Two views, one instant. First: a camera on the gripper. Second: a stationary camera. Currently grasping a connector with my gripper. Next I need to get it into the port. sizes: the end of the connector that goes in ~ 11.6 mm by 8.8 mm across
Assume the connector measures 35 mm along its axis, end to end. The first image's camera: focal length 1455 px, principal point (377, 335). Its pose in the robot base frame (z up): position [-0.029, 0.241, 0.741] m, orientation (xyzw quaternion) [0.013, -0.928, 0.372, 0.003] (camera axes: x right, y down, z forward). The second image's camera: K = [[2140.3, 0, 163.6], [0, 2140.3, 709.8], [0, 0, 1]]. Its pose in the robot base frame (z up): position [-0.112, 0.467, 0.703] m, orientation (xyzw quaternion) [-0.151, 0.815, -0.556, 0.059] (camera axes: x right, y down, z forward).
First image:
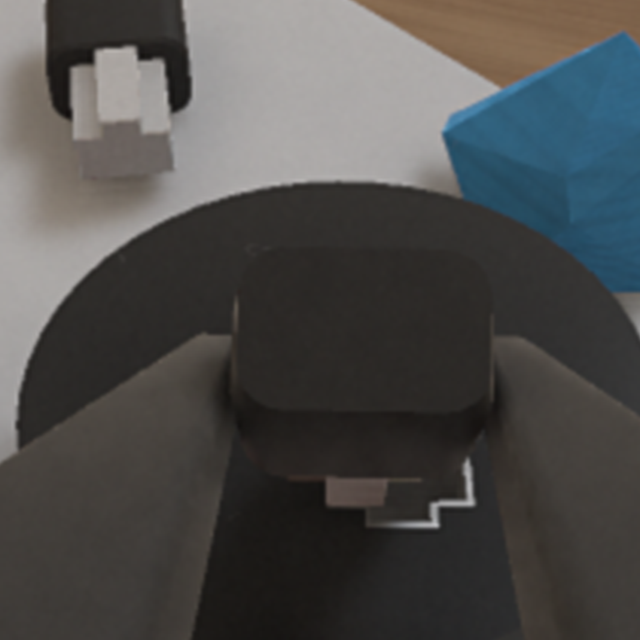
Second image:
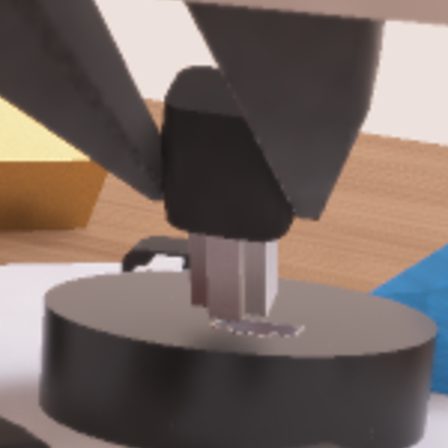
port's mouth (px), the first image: (399, 471)
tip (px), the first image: (355, 444)
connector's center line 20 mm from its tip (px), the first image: (360, 386)
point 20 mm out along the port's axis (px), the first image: (405, 317)
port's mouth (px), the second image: (258, 326)
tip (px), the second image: (234, 298)
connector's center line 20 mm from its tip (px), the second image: (231, 185)
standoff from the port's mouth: 4 mm
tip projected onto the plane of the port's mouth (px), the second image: (232, 322)
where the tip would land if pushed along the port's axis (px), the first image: (355, 470)
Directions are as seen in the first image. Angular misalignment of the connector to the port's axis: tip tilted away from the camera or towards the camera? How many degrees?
26.7 degrees away
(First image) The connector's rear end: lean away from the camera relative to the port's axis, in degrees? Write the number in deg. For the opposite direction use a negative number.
-26.7
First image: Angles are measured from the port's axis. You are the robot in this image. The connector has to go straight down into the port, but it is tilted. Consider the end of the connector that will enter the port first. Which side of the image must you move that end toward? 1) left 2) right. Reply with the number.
2
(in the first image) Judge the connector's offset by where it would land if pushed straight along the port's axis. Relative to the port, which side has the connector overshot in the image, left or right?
Left
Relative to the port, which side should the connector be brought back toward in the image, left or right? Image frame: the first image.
Right
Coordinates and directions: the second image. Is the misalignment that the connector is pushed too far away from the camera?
Yes
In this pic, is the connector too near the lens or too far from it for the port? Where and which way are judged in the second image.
Too far
